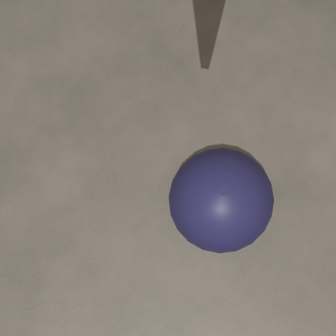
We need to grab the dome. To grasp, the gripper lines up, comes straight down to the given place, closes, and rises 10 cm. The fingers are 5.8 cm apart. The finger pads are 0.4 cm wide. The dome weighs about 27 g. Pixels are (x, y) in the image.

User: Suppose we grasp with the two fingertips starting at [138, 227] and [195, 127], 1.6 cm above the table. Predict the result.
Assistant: The fingers miss it, and close on air.
